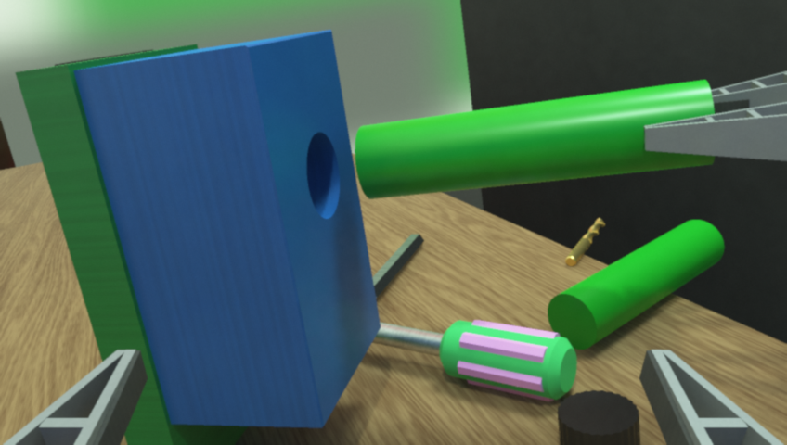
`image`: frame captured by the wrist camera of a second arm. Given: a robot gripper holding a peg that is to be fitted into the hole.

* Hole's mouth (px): (324, 175)
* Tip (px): (367, 162)
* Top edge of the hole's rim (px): (320, 131)
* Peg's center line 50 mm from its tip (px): (530, 143)
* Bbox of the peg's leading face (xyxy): [354, 126, 379, 199]
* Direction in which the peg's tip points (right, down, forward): [-0.96, 0.09, 0.28]
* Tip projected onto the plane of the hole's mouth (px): (341, 165)
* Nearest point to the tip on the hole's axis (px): (352, 173)
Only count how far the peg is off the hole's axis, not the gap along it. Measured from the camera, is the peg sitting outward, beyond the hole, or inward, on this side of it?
Outward
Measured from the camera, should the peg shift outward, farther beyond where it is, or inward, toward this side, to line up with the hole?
Inward
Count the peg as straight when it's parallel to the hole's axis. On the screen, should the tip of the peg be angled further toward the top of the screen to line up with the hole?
Yes
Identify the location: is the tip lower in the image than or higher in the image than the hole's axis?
Higher
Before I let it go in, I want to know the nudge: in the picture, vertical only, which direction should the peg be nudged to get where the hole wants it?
Down
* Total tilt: 2°
